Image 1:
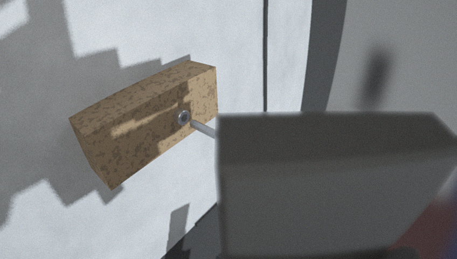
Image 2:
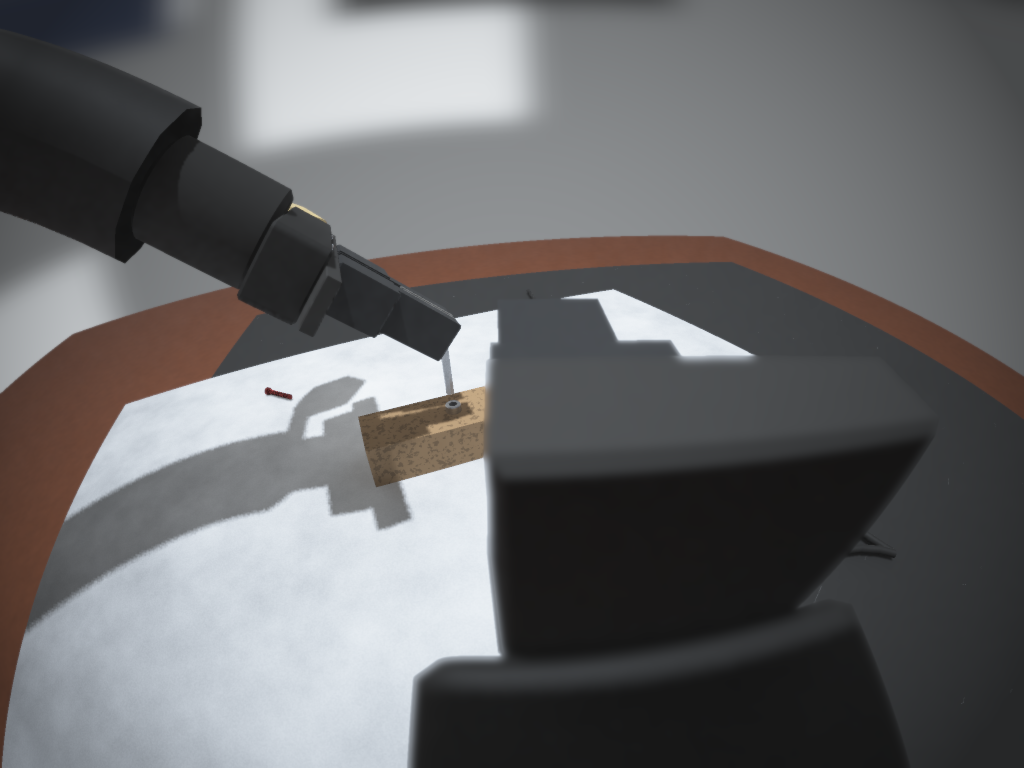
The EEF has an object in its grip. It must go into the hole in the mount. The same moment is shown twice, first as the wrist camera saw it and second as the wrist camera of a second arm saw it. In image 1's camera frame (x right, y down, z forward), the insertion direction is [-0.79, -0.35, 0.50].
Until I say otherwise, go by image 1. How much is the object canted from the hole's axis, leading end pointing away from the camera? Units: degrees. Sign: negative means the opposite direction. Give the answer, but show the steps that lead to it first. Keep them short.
Leading end at (192,122)
10 mm back along its center line: (205,129)
If it were straight, that would be at (206,129)
The difference has a component of 0.1 px closer to the camera
At about 1.14 px/mm, that's 0.1 / 1.14 = 0.1 mm
Its rear end leans asin(0.1 / 10) = 1° that way, so its leading end points farther from the camera
=> 1
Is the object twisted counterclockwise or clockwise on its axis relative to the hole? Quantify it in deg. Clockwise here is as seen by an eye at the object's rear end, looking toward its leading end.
Hard to tell from this view: probably between 27° clockwise and 5° counterclockwise. A closer look or another angle would help.
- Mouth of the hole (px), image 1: (184,118)
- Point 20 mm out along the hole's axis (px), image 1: (211,131)
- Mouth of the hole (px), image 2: (452,403)
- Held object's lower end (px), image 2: (450,393)
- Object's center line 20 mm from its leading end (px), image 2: (445,360)
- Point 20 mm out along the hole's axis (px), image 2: (449,371)
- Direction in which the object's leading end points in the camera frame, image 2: [0.05, 0.86, 0.51]
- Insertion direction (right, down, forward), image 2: [0.03, 0.87, 0.50]
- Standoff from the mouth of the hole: 6.9 mm
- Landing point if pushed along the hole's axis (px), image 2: (451,404)
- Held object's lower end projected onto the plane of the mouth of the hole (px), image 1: (183,118)
